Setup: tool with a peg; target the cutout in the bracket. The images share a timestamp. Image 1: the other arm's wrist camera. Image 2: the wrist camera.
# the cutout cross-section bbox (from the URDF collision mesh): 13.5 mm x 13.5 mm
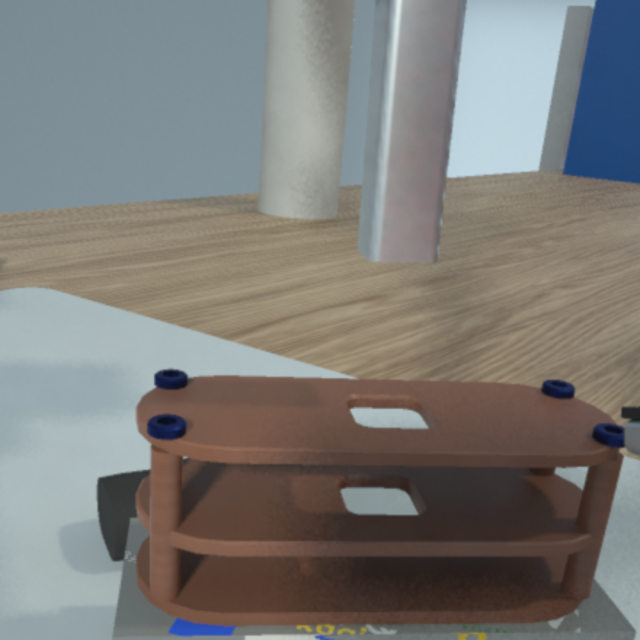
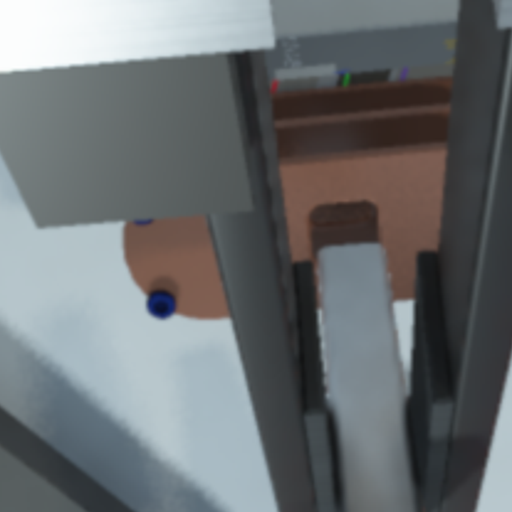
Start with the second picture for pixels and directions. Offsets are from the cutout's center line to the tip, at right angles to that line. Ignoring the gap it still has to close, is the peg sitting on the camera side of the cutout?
Yes
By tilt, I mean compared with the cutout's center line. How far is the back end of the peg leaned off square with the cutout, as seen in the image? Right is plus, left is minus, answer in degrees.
-2°
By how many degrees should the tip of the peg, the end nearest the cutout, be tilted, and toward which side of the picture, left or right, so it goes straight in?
2° to the left
